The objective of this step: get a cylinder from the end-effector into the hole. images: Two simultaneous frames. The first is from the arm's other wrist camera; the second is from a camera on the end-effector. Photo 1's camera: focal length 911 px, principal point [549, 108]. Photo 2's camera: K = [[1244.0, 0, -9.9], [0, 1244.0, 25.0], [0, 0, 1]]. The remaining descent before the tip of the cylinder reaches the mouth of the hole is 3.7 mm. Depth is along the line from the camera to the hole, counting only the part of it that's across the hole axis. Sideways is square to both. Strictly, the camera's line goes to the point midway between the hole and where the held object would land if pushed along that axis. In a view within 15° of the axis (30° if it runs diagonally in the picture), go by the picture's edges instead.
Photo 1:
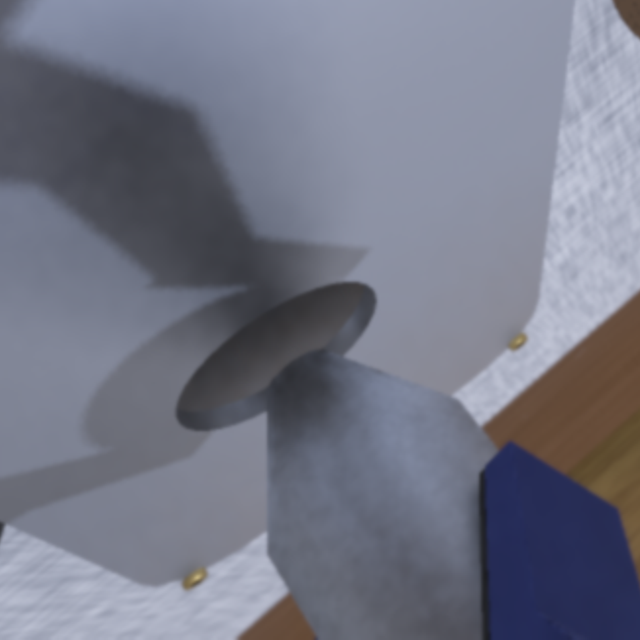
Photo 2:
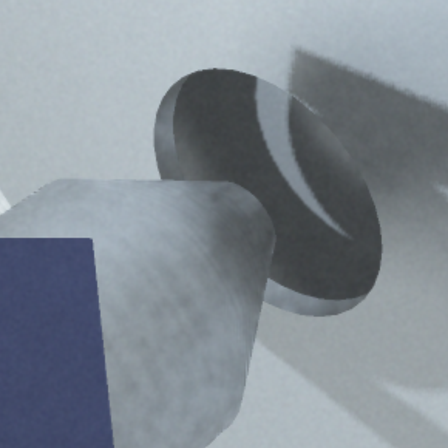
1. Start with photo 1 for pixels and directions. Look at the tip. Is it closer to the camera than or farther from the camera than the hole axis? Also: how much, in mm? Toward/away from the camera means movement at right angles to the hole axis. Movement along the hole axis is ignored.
closer, 1 mm
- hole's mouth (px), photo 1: [282, 357]
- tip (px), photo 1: [297, 373]
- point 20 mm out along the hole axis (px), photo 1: [356, 473]
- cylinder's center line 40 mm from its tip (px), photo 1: [470, 621]
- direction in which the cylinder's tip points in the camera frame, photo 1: [-0.65, -0.65, 0.41]
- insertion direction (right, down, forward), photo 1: [-0.62, -0.67, 0.42]
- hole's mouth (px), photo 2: [259, 194]
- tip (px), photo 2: [240, 219]
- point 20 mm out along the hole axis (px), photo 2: [139, 287]
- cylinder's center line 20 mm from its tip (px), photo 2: [115, 317]
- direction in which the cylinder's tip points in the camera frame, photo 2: [0.75, -0.42, 0.51]
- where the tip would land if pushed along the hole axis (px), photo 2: [261, 203]
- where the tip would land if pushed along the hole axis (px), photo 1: [284, 352]

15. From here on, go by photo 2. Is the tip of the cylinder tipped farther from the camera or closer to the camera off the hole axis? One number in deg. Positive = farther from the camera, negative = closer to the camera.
-2
